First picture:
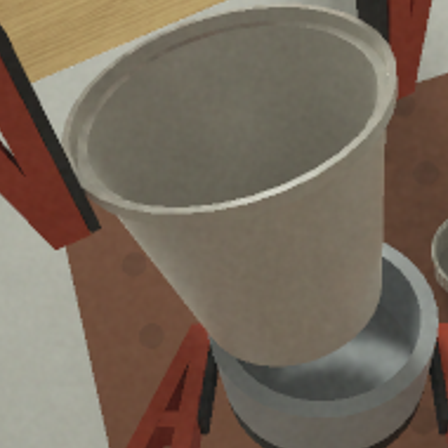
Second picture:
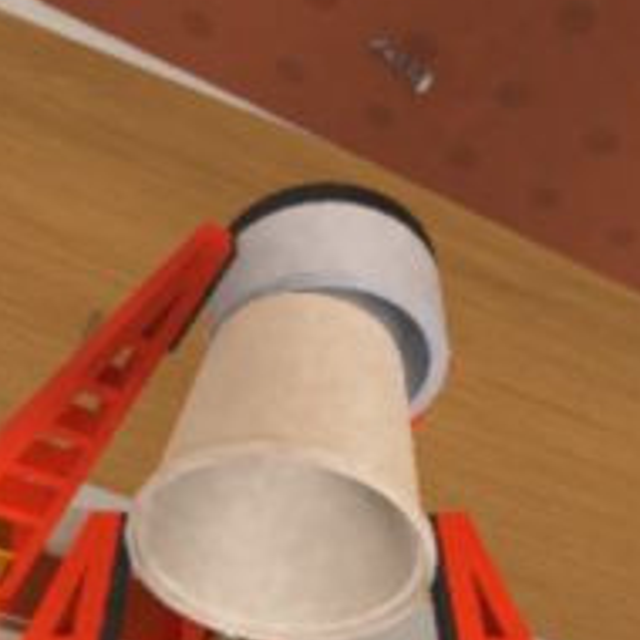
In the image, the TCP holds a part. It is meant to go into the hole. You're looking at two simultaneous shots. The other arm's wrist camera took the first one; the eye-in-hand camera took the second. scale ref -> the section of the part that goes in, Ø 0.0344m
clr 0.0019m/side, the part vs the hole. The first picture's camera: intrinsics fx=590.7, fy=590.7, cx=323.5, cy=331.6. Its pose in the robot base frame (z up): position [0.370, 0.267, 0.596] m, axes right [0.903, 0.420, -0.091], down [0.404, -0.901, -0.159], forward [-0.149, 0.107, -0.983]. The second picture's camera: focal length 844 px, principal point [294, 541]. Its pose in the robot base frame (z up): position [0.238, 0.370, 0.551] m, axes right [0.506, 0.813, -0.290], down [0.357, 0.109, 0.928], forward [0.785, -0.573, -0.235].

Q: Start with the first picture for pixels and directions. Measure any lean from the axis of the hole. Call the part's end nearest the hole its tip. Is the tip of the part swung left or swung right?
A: It's swung right.

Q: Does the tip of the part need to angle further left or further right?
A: Further left

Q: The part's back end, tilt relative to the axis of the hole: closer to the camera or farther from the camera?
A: farther

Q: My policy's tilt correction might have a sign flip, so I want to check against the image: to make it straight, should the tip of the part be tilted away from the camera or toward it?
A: The tip should be tilted away from the camera.

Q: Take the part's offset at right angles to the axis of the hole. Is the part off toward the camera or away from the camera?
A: away from the camera

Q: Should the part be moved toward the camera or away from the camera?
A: toward the camera
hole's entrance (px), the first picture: [322, 313]
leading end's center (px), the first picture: [290, 288]
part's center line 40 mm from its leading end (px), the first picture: [228, 100]
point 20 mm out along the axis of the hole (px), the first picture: [320, 243]
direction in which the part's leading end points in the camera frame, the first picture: [0.16, 0.57, 0.81]
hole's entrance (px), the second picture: [326, 368]
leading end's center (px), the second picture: [304, 375]
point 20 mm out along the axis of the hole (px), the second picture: [329, 454]
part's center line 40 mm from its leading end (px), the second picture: [279, 555]
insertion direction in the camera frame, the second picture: [-0.01, -0.84, 0.54]
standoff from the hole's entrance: 6 mm
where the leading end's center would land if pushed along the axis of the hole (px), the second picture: [304, 350]
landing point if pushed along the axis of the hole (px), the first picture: [292, 307]

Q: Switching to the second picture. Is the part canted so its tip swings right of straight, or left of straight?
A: Right

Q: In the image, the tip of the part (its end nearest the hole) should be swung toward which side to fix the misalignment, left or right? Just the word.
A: left

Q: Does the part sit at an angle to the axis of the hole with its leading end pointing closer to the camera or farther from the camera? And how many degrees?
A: farther, 6°

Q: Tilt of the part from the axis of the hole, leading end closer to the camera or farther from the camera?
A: farther

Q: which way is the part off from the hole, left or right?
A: left

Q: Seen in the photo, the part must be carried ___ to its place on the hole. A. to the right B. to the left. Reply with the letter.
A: A
